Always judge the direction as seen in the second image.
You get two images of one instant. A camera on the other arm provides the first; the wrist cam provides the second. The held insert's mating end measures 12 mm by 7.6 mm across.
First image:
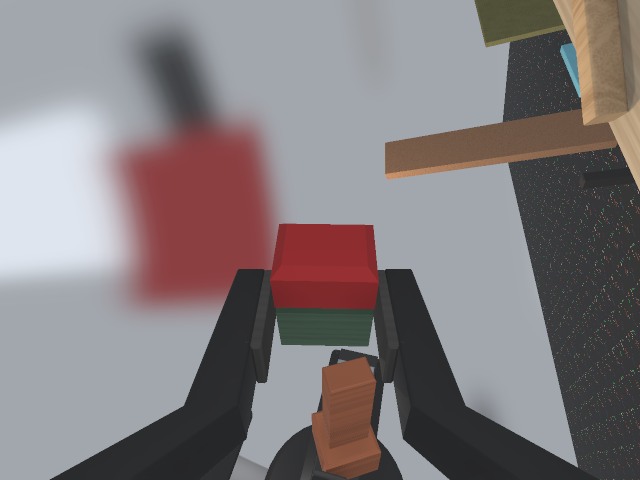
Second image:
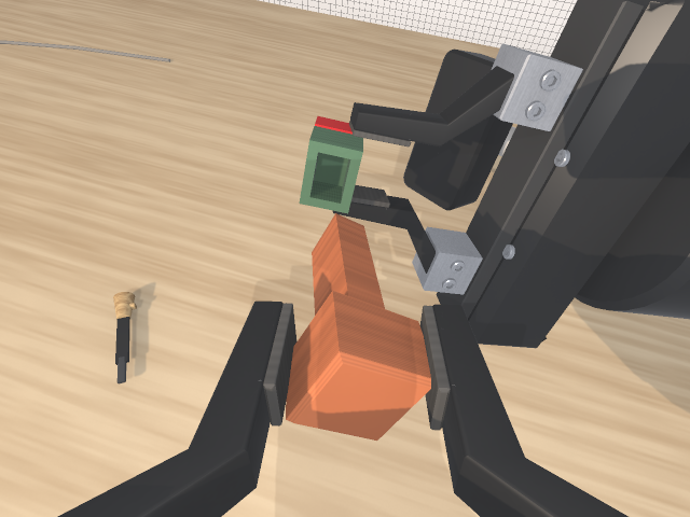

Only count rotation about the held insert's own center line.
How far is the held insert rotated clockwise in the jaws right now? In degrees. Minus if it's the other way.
30
